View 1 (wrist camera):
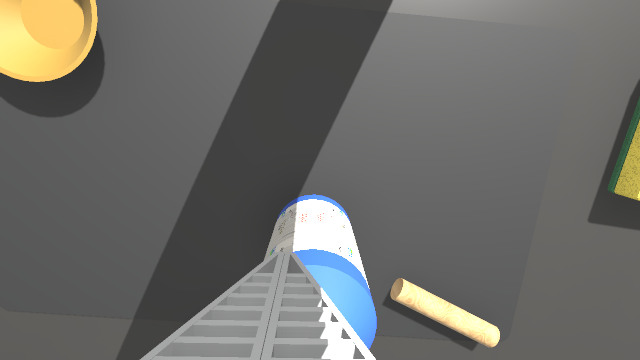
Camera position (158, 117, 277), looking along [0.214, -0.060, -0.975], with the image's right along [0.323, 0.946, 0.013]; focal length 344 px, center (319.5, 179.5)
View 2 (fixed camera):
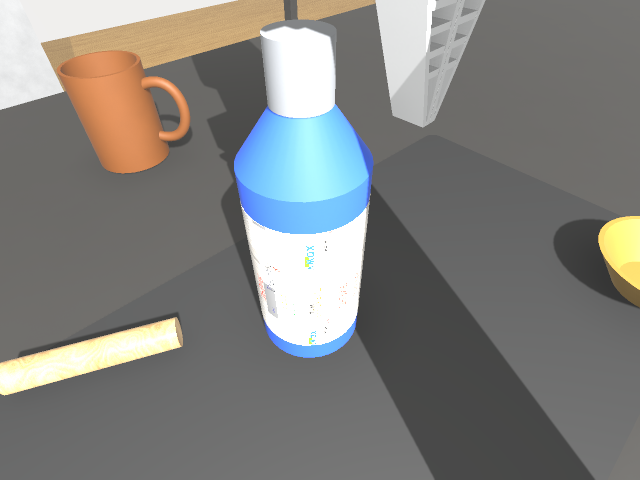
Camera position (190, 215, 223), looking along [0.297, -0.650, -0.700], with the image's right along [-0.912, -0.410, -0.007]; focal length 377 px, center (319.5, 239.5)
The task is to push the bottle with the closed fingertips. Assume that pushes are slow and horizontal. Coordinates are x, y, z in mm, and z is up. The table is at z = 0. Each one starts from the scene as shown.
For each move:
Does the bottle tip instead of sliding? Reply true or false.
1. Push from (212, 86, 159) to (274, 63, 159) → true
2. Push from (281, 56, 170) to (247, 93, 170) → true
